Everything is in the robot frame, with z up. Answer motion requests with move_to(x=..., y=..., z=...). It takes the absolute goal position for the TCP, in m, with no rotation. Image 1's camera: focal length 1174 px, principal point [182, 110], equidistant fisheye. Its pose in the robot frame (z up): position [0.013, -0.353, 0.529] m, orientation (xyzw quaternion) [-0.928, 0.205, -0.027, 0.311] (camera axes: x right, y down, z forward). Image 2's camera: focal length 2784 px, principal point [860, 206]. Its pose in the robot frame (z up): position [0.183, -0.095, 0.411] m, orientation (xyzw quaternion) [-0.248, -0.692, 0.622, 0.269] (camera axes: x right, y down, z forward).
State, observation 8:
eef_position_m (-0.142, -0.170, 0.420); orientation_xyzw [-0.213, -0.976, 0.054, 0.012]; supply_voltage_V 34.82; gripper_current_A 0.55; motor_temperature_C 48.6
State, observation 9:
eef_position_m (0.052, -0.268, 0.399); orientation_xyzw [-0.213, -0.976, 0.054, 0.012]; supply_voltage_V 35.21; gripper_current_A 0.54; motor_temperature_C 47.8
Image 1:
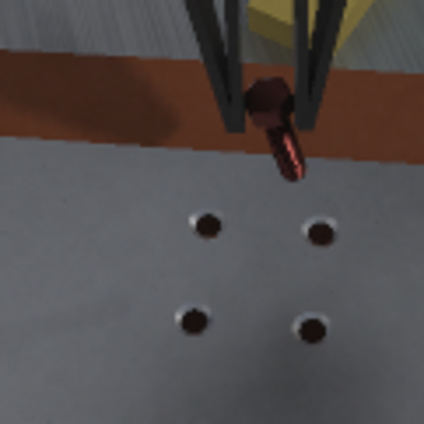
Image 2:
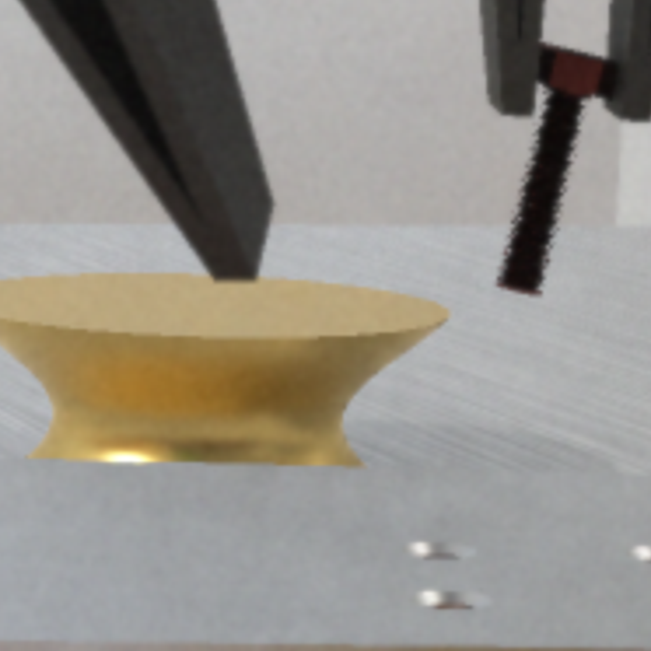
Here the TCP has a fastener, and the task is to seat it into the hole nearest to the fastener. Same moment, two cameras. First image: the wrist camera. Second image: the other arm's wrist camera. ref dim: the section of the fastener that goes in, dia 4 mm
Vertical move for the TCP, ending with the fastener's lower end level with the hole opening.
move_to(x=0.052, y=-0.268, z=0.375)
